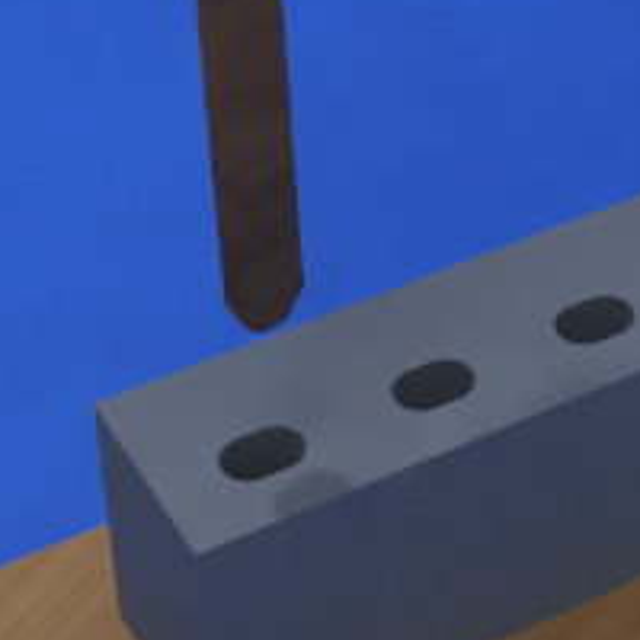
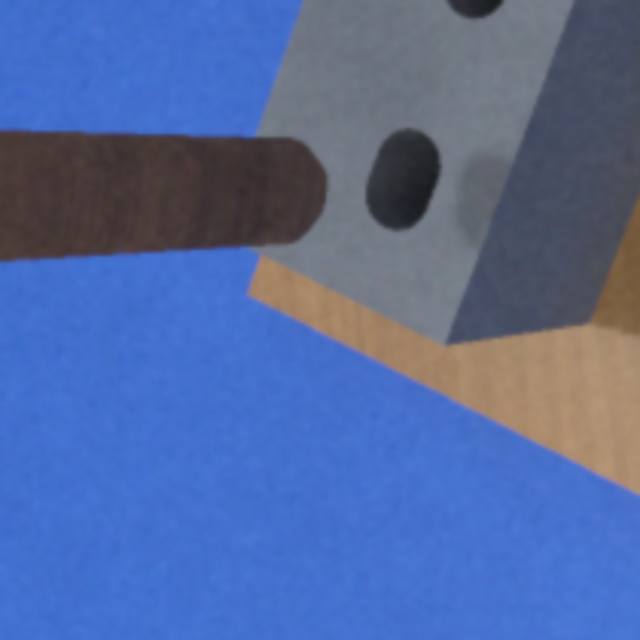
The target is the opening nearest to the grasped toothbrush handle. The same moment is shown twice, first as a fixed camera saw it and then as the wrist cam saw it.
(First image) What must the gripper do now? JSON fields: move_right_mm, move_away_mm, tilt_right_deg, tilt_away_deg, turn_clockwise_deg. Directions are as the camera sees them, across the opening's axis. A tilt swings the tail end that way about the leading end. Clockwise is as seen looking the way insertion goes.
{"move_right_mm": -1.7, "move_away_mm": 3.3, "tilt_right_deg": 1, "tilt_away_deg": 0, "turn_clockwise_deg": 15}
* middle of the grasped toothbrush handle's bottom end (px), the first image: (266, 317)
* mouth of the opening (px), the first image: (262, 453)
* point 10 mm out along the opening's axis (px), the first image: (257, 394)
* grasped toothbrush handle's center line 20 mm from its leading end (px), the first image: (255, 186)
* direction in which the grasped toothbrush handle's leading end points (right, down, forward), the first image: [-0.02, 0.80, 0.60]
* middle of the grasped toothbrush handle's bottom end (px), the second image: (308, 190)
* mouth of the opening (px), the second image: (402, 179)
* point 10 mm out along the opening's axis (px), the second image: (356, 179)
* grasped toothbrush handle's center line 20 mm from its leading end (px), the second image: (186, 192)
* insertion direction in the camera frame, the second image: [0.41, -0.01, 0.91]
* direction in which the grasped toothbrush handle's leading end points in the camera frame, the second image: [0.41, -0.02, 0.91]
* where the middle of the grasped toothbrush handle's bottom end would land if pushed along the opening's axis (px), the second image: (432, 191)
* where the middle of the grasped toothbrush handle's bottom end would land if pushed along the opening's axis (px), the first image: (277, 471)
